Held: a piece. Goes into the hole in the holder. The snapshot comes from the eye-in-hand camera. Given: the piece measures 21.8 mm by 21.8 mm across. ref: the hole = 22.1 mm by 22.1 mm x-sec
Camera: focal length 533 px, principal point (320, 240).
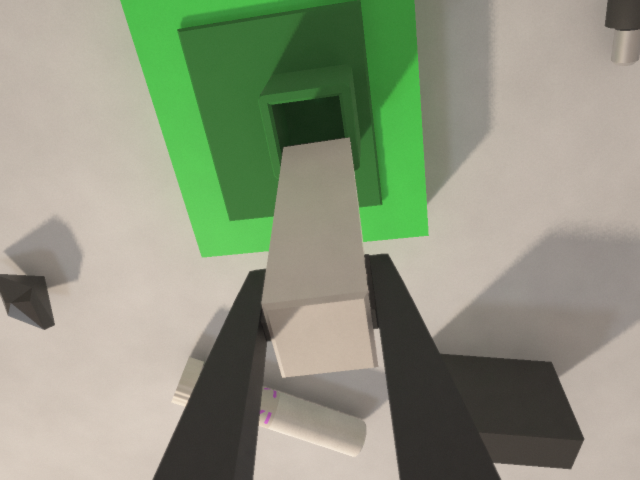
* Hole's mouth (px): (310, 134)
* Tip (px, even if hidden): (321, 171)
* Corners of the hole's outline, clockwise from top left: (270, 105), (339, 96), (347, 161), (283, 168)
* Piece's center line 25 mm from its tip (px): (321, 208)
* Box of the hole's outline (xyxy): [270, 96, 347, 168]
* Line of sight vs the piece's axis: 26°
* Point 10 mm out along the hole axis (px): (307, 145)
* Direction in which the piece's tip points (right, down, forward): [0.00, -0.55, 0.84]
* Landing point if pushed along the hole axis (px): (321, 169)

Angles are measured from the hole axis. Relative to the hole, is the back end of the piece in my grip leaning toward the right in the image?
Yes

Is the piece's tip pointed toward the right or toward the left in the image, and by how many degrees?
Toward the left, 4°

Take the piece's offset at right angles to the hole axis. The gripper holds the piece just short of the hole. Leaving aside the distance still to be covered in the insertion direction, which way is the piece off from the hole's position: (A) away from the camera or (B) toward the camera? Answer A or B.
A

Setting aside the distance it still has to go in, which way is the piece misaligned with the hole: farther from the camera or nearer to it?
Farther

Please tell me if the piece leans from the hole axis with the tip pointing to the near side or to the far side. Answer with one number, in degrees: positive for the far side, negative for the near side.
-1

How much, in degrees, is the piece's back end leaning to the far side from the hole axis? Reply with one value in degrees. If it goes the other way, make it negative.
1

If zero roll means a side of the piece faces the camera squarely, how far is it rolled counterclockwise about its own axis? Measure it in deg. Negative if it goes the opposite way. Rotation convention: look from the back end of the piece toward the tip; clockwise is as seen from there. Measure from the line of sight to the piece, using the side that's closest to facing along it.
9
